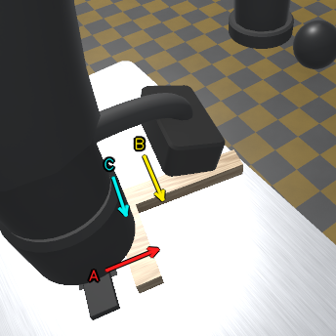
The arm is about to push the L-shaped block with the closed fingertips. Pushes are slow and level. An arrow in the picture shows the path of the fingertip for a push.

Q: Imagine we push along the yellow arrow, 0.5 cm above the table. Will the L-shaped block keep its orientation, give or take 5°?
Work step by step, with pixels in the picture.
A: The push goes from (144, 156) to (162, 199).
In the picture, it goes mostly down.
The center of mass is at (164, 204).
The push's line passes through the center of mass.
Pushing down, through the center of mass, slides it with almost no turn.
Answer: Yes
